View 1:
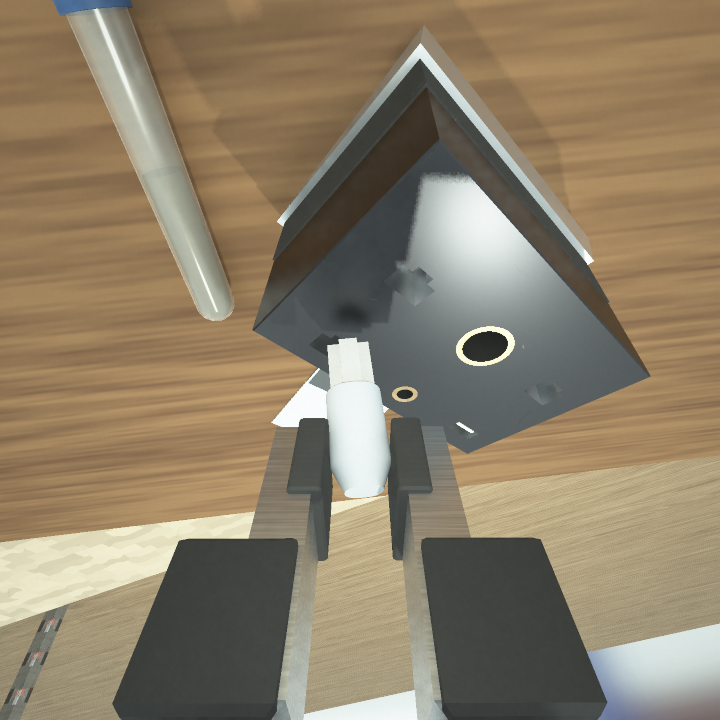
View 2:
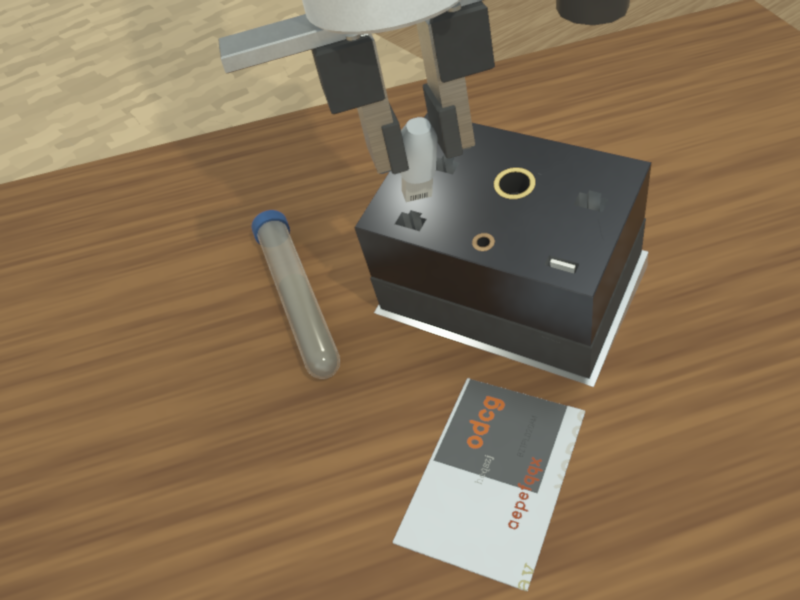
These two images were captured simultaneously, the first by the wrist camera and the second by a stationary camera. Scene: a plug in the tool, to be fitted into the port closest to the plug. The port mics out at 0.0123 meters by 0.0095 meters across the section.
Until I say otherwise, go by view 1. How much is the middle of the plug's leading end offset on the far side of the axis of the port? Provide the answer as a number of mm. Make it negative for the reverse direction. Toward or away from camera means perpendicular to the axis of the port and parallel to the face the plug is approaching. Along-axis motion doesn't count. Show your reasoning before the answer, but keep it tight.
View 1: tip at (347, 349), port at (330, 348)
View 2: tip at (416, 194), port at (410, 221)
Let g be the gap along the axis, d the offset away from view 1's camera, and s the offset to the right in view 1
s ≈ 5.2 mm
In view 1 it looks -0.3 mm out along the axis: 0.73 g + 0.68 d - 0.02 s = -0.3
In view 2 it looks 10.7 mm out along the axis: 0.65 g - 0.76 d - 0.02 s = 10.7
Solving: g = 7.2 mm, d = -8.0 mm
Final answer: -8.0
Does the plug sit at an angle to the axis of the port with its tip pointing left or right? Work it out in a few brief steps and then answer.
Tip at (347, 349)
30 mm back along its center line: (359, 445)
If it were straight, that would be at (340, 440)
The difference has a component of 19.3 px right
At about 4.11 px/mm, that's 19.3 / 4.11 = 4.7 mm
Its rear end leans asin(4.7 / 30) = 9° that way, so its tip points left
Final answer: Left
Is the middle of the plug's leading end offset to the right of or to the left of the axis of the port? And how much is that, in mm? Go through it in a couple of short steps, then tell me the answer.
Tip at (347, 349), port at (330, 348)
Gap along the axis ≈ 7.2 mm
Pushed straight in, it lands at (349, 332)
Its miss has a component of 16.8 px right
Scale that way ≈ 3.24 px/mm
Offset = 16.8 / 3.24 = 5.2 mm
Final answer: Right, 5.2 mm
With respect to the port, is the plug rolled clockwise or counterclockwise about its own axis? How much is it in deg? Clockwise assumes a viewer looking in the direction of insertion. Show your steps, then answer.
Across its tip, its midline runs from (328, 351) to (367, 348)
Matched to the port, that would run from (332, 342) to (362, 356)
So it's rolled about 42° counterclockwise
Final answer: Counterclockwise, 42 degrees
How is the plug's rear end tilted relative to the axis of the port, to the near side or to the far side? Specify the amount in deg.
Far side, 5 degrees
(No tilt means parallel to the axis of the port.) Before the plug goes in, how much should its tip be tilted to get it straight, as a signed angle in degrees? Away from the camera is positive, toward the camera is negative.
+5°
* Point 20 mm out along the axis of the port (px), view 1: (324, 399)
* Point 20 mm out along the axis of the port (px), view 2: (402, 190)
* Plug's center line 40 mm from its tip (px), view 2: (418, 128)
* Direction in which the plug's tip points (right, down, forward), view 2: [0.00, 0.51, 0.86]
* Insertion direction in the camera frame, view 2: [0.17, 0.55, 0.81]
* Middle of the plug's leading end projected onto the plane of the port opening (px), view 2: (419, 205)
